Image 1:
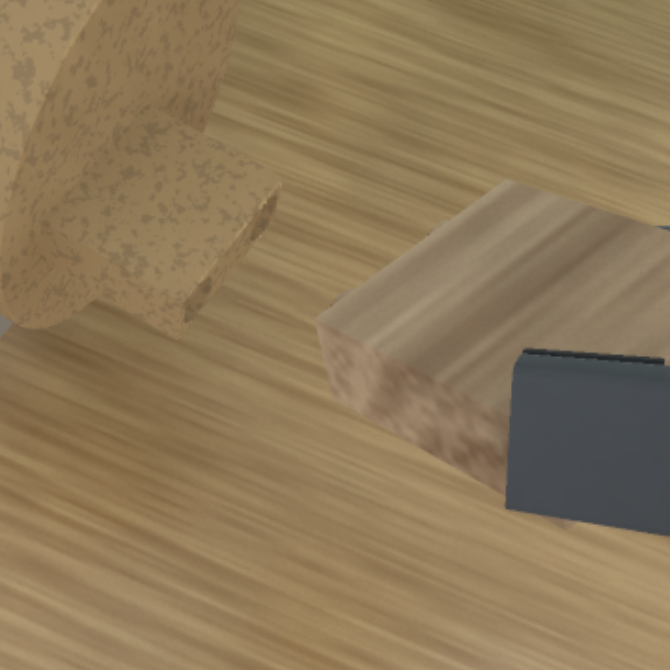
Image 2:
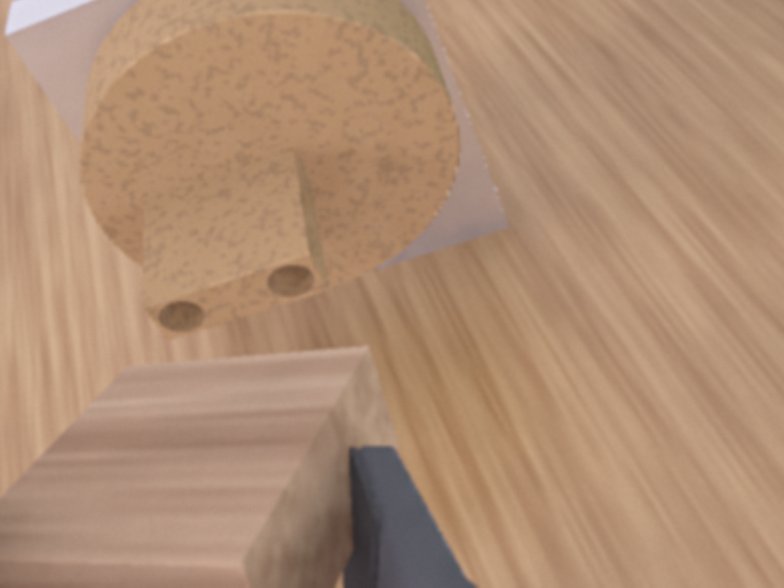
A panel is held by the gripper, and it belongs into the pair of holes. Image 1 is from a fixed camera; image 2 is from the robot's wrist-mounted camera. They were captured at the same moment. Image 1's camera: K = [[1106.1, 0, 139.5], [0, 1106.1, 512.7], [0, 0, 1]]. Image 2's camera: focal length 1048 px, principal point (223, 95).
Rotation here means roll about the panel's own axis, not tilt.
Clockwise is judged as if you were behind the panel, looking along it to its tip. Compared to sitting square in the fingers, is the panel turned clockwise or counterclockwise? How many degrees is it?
Counterclockwise, 21.4 degrees
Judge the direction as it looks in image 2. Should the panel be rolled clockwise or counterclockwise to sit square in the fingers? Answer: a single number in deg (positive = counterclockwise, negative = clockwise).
-21.4
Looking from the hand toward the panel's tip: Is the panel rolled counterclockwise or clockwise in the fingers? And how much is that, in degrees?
Counterclockwise, 21.4 degrees
